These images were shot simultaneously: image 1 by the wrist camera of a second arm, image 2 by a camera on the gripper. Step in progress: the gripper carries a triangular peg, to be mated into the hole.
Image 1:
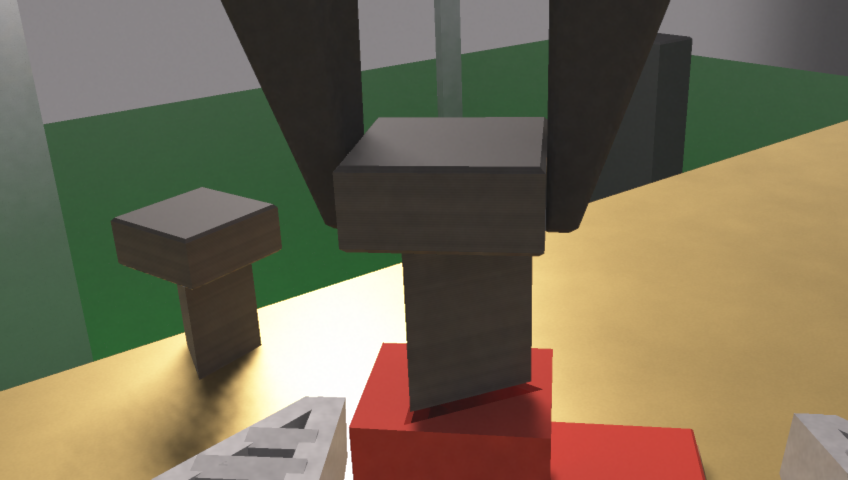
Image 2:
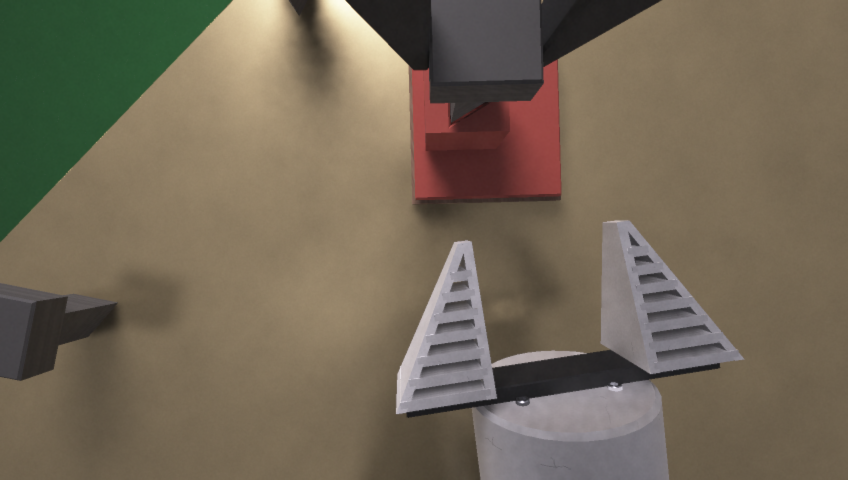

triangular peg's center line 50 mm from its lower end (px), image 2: (484, 31)
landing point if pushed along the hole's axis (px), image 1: (457, 385)
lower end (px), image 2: (467, 93)
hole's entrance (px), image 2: (466, 94)

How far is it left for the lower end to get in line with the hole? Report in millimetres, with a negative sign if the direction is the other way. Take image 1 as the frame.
0
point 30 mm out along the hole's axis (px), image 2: (475, 63)
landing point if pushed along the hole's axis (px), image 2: (466, 94)
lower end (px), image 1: (457, 378)
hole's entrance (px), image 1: (457, 385)

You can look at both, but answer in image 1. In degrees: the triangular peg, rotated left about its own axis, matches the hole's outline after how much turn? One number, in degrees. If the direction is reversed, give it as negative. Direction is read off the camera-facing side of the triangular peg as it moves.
0
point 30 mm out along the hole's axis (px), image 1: (454, 256)

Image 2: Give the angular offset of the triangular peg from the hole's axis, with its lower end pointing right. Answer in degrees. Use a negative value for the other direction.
0

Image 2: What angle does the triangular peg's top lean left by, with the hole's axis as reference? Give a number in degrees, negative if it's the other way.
0
